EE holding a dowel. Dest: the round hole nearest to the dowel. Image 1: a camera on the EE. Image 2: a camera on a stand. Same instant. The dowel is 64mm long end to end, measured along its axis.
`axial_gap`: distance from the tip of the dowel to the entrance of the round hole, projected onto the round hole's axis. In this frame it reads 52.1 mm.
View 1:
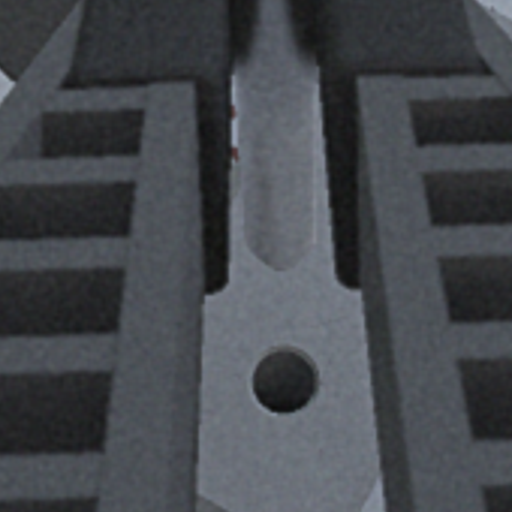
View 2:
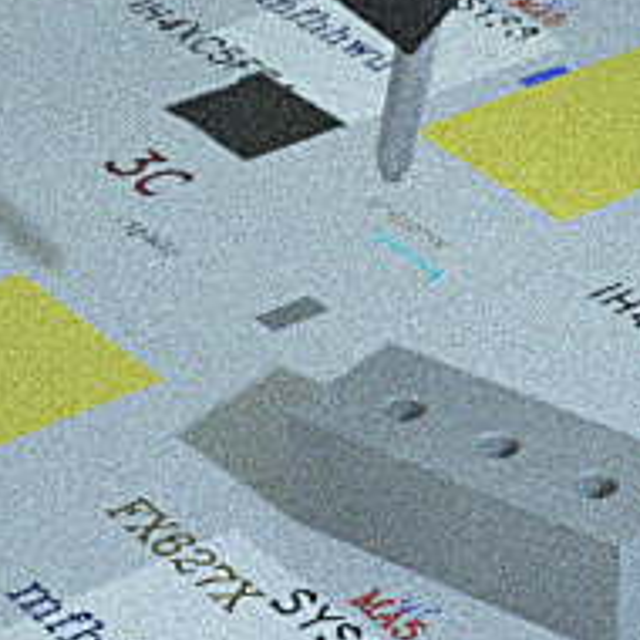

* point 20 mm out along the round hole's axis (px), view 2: (400, 322)
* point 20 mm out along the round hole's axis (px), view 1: (282, 336)
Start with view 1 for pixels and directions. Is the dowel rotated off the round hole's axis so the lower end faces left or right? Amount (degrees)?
right, 0.5°
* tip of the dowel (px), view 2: (390, 178)
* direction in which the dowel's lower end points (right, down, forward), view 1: [0.03, 0.66, 0.75]
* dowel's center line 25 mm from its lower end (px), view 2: (412, 62)
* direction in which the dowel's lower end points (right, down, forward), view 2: [-0.21, 0.77, 0.60]
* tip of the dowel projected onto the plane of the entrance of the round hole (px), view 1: (283, 388)
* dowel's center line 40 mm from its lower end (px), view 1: (273, 24)
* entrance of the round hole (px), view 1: (283, 381)
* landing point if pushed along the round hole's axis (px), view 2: (398, 407)
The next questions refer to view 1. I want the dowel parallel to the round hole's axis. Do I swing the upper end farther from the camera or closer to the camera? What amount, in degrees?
closer, 11.6°
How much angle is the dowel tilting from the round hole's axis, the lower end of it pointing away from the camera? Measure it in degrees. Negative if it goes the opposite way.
-11.6
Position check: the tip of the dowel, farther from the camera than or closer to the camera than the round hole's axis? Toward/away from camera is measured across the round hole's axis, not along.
closer
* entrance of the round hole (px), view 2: (403, 407)
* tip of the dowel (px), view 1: (281, 255)
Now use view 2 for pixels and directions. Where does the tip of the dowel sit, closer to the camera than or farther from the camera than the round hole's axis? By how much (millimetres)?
farther, 0.1 mm
